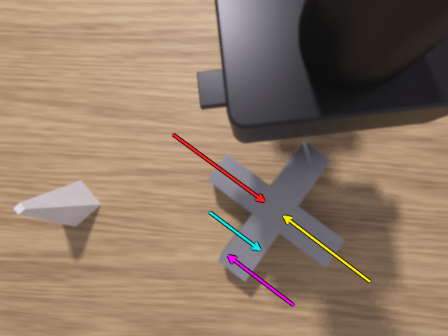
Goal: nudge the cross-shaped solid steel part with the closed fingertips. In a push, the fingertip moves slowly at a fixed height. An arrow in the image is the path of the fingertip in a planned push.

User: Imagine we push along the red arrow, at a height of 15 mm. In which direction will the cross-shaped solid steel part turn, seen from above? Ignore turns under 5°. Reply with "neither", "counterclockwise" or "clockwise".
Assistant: neither
